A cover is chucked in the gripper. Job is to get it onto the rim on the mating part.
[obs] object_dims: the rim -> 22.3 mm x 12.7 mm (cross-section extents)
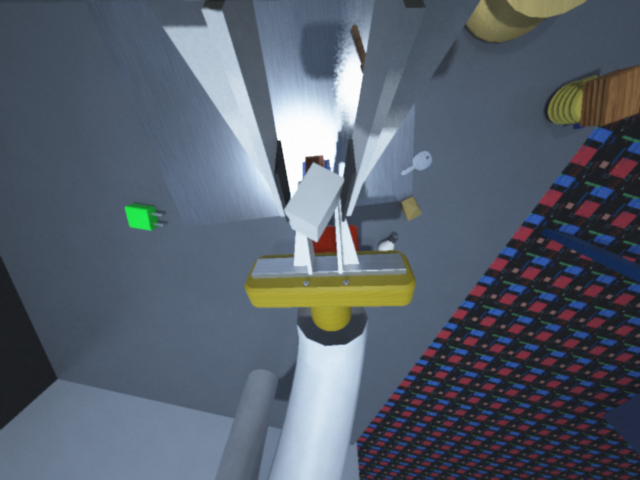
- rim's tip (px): [314, 170]
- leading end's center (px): [315, 216]
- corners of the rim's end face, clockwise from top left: [304, 156], [323, 154], [324, 184], [304, 186]
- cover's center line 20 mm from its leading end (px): [315, 204]
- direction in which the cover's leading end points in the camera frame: [0.00, 0.21, 0.98]
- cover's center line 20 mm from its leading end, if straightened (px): [310, 201]
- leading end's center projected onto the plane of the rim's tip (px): [315, 217]
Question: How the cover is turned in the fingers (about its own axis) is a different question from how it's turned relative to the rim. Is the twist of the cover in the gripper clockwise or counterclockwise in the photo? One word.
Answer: clockwise
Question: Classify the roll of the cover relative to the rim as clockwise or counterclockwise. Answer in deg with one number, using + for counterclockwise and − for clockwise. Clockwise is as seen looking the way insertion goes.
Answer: -30
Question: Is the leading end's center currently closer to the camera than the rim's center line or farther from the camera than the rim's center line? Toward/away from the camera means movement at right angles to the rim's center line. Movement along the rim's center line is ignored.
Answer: closer
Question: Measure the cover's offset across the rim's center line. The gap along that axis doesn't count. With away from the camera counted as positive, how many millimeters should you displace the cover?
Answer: 32.1 mm
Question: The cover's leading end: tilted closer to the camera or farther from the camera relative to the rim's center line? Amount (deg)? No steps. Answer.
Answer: 6 degrees farther
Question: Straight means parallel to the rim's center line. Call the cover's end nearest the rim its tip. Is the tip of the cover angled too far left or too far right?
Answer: Too far left
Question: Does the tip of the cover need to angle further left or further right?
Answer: Further right
